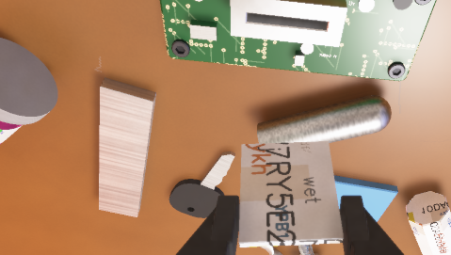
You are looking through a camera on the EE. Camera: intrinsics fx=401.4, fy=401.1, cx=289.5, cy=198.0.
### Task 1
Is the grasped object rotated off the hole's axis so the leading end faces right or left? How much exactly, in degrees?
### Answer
3° left

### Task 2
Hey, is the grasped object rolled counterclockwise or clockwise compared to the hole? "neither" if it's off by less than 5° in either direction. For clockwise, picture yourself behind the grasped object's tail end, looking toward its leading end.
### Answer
counterclockwise

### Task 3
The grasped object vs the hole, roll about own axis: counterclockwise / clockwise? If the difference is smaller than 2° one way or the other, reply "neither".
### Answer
counterclockwise

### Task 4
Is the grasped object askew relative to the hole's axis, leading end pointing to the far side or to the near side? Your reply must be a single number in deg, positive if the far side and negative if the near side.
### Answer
-1

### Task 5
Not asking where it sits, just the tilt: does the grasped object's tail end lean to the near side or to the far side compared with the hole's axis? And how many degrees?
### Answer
1° to the far side

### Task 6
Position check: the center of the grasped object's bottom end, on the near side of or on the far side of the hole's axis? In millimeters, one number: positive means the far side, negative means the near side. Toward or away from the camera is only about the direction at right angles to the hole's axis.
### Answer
16.5
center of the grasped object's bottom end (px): (285, 144)
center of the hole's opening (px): (287, 22)
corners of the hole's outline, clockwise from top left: (246, 13), (328, 22), (326, 30), (246, 22)
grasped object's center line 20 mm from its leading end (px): (288, 201)
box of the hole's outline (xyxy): [246, 13, 328, 30]
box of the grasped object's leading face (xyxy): [241, 140, 328, 149]
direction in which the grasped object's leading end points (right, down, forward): [-0.05, -0.79, 0.61]
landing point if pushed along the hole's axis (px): (286, 70)
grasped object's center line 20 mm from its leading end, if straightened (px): (284, 200)
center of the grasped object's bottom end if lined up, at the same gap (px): (285, 95)
